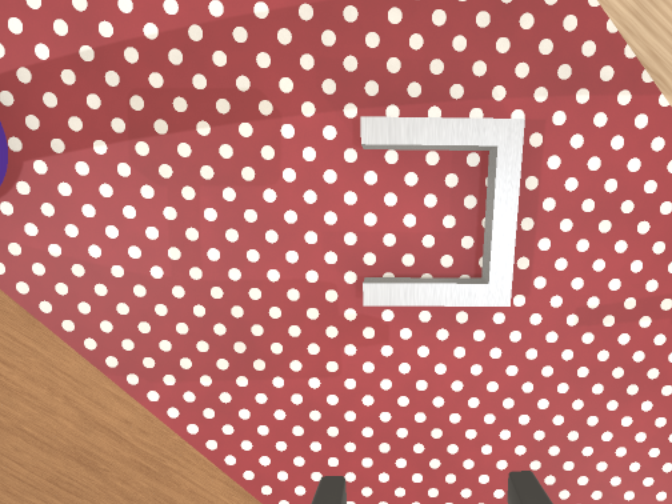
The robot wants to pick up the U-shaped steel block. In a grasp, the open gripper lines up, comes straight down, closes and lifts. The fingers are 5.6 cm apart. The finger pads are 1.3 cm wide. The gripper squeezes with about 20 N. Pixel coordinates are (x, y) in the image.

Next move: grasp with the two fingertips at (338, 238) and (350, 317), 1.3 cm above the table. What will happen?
The fingers miss it, and close on air.
